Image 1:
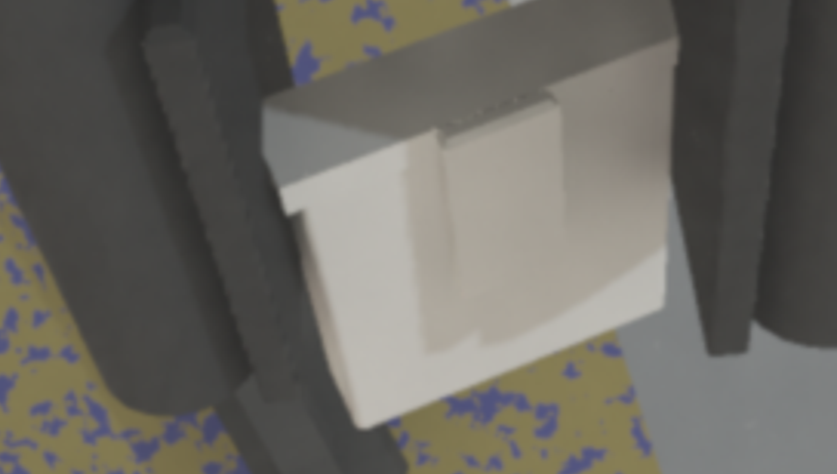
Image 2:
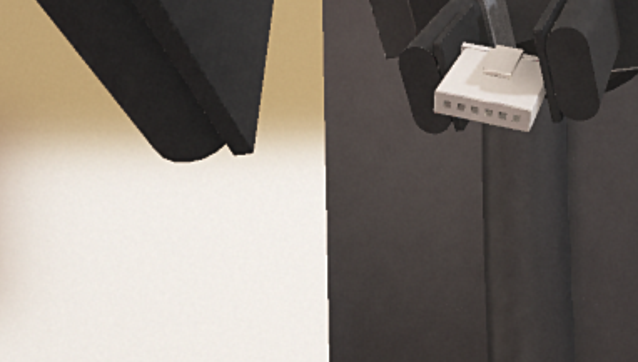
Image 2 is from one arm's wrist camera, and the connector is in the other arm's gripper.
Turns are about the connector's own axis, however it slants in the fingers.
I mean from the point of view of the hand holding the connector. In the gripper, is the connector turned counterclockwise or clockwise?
Counterclockwise
